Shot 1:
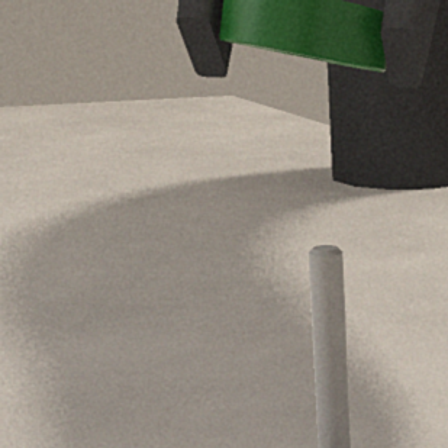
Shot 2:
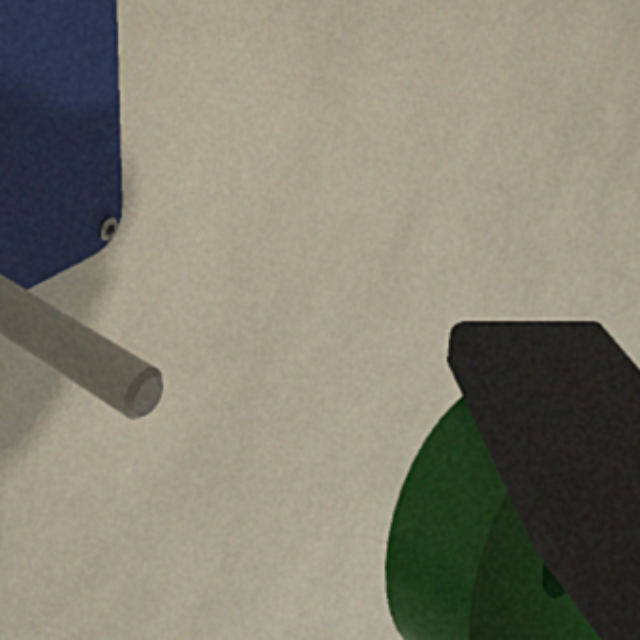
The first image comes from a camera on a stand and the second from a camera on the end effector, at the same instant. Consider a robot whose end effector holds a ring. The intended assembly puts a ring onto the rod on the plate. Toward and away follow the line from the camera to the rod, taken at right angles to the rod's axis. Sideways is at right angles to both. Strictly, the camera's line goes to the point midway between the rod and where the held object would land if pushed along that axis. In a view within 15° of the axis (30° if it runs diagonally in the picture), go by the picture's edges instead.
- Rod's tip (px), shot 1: (325, 247)
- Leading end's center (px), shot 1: (303, 56)
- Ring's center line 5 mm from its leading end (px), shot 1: (307, 25)
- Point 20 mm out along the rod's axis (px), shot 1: (320, 138)
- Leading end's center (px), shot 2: (478, 512)
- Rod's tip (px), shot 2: (148, 396)
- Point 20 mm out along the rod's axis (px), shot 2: (291, 486)
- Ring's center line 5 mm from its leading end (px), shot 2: (523, 536)
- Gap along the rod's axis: 35.0 mm
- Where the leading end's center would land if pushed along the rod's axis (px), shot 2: (208, 359)
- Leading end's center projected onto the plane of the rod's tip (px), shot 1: (313, 260)
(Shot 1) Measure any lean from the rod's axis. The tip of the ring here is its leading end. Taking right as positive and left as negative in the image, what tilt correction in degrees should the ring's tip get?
11°
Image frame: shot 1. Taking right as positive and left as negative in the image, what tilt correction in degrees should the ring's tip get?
11°
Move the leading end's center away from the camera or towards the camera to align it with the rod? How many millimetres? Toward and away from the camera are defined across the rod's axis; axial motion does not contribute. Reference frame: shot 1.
Away, 9.8 mm
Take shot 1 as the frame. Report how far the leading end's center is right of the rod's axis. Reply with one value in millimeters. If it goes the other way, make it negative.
-2.1
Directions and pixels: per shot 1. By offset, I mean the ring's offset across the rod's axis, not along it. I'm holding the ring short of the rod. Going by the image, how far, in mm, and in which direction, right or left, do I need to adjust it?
2.1 mm, right
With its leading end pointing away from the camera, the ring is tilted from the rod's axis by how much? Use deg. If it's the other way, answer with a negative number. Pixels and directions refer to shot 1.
-6
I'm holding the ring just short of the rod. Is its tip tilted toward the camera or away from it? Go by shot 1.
Toward the camera.
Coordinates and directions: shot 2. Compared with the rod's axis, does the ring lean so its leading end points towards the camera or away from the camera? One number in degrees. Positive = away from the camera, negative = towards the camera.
+12
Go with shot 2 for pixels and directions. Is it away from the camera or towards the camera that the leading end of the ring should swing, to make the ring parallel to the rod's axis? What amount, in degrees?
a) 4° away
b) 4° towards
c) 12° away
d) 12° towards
d
